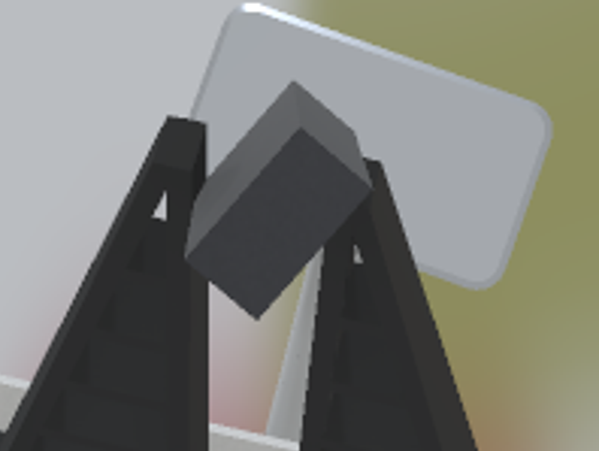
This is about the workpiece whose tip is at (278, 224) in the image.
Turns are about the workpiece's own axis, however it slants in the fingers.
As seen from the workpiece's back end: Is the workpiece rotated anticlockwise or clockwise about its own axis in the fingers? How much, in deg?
Anticlockwise, 29.4°
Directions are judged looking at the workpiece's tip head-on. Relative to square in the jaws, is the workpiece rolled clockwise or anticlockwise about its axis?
Clockwise
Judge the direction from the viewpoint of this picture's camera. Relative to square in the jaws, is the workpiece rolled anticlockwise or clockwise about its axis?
Clockwise
